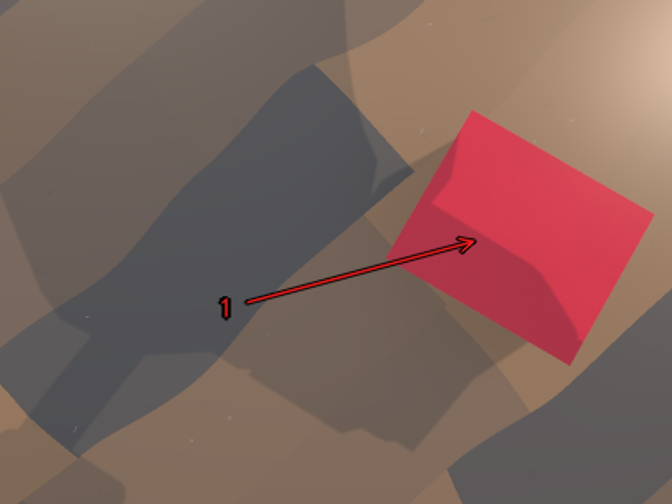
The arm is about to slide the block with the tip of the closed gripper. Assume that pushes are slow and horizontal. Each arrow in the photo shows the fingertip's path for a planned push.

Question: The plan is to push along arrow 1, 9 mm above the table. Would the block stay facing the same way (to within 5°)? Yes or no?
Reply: No
